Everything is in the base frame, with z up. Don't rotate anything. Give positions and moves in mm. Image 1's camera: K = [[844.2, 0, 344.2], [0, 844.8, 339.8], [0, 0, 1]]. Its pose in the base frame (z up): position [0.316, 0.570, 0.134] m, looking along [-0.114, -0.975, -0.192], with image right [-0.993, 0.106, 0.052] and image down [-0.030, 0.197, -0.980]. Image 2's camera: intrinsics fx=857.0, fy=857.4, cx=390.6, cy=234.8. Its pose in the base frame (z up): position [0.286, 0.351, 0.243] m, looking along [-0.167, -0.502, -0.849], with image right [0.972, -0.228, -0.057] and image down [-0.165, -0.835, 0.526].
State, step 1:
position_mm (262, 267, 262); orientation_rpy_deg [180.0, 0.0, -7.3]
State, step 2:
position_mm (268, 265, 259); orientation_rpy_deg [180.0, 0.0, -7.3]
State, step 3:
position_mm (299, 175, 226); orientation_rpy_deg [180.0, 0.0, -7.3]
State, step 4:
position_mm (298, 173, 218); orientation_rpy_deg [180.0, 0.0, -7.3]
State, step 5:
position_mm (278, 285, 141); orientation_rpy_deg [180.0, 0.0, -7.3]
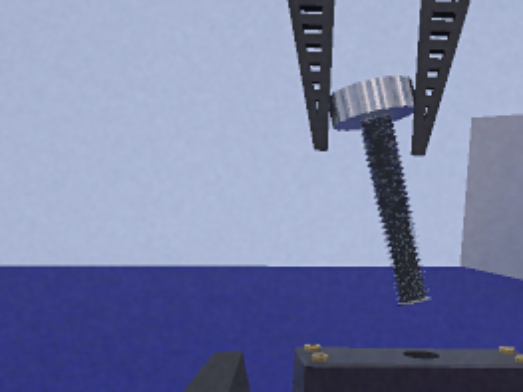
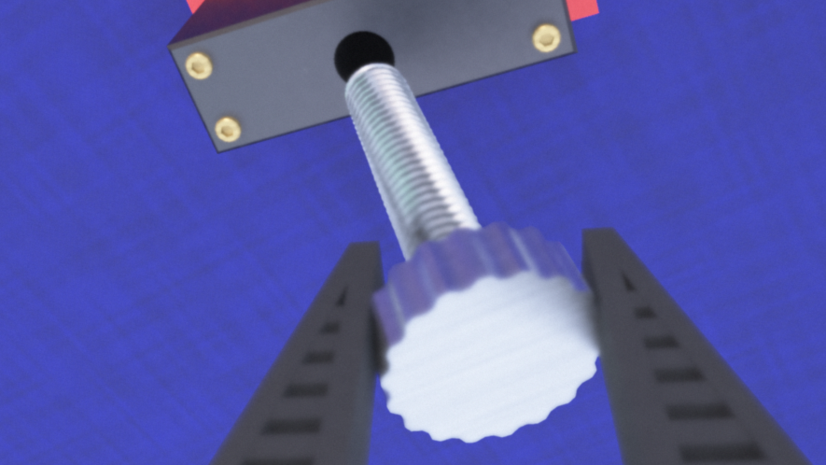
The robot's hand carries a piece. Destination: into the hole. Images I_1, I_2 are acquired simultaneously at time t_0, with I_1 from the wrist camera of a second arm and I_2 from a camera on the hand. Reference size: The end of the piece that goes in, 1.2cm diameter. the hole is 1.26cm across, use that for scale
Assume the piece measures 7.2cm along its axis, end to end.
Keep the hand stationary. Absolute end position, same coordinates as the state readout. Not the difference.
(278, 285, 141)
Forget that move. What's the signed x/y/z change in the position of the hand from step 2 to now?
(10, 20, -118)
